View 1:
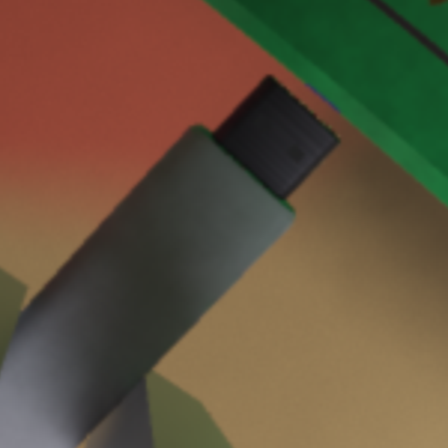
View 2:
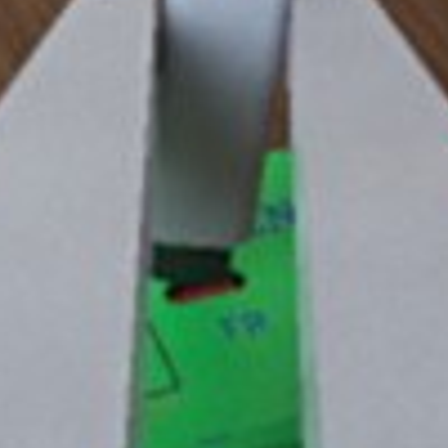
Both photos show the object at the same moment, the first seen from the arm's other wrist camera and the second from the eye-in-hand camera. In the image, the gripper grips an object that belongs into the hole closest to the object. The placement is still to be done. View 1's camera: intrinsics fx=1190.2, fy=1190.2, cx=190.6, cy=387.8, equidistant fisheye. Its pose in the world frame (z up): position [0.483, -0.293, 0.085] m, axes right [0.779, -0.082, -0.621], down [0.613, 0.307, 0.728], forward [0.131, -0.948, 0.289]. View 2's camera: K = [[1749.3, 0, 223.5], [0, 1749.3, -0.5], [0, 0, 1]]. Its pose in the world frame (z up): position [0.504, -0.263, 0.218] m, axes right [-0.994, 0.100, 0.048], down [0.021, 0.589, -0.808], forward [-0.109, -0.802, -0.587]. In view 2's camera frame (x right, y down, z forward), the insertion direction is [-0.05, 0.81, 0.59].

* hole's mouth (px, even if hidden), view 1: (305, 73)
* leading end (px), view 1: (306, 106)
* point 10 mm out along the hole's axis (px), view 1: (228, 166)
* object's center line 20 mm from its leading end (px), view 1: (142, 280)
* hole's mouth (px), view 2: (204, 286)
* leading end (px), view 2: (188, 276)
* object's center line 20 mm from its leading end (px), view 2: (210, 126)
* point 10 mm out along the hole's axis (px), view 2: (208, 215)
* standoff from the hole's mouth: 2.0 mm
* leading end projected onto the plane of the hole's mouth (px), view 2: (188, 290)
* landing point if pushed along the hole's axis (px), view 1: (322, 87)
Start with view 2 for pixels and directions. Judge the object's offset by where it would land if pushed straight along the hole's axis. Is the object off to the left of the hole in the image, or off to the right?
It's off to the left.
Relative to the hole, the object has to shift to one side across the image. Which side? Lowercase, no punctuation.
right
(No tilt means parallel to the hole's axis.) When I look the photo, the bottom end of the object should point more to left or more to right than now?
right
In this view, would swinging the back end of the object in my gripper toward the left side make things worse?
No
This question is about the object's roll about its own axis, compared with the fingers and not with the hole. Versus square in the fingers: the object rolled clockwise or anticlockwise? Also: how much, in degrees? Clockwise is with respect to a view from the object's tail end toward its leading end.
0°
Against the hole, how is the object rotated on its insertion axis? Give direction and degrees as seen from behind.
Clockwise 21°
